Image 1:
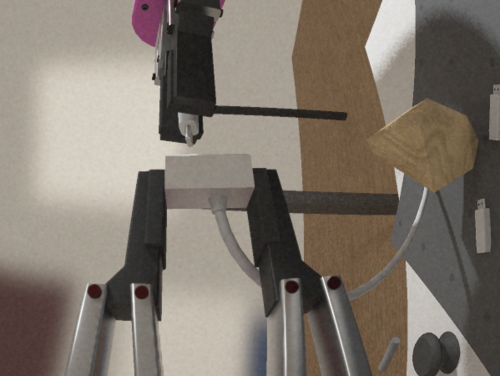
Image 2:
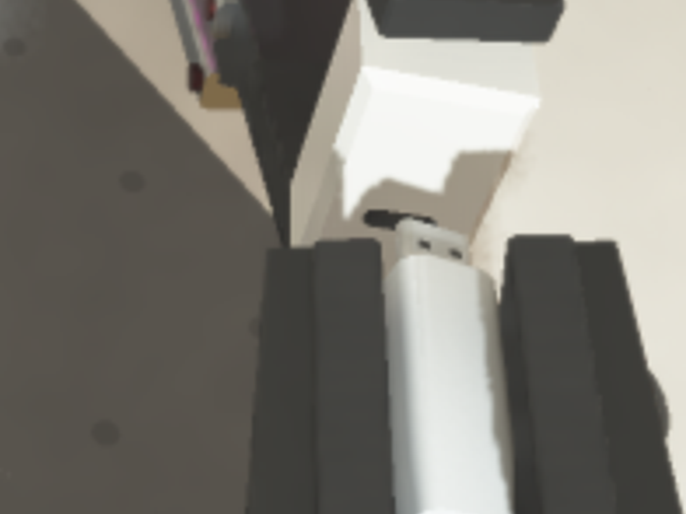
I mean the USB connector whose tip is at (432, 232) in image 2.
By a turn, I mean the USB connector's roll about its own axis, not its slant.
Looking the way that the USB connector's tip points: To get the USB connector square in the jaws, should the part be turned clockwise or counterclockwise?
Counterclockwise

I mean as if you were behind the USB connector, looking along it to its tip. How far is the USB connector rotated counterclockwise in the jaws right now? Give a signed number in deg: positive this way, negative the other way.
-25

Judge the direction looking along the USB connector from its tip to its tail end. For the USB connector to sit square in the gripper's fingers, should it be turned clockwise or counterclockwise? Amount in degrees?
25° clockwise
